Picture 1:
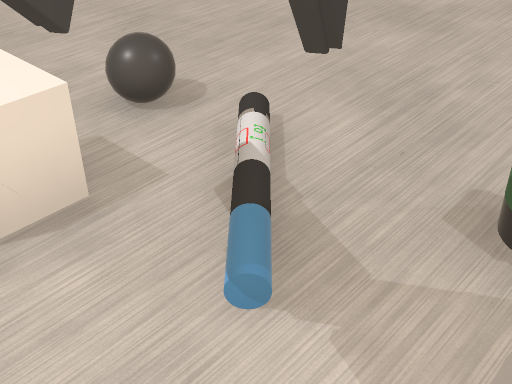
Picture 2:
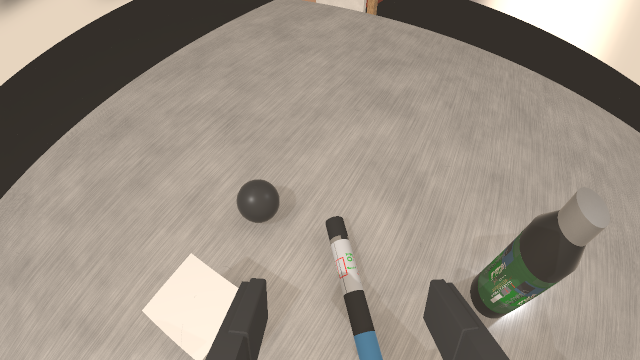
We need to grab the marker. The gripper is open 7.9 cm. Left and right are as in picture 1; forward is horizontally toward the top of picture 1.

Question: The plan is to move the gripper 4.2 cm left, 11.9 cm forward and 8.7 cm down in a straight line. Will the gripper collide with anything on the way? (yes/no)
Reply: yes
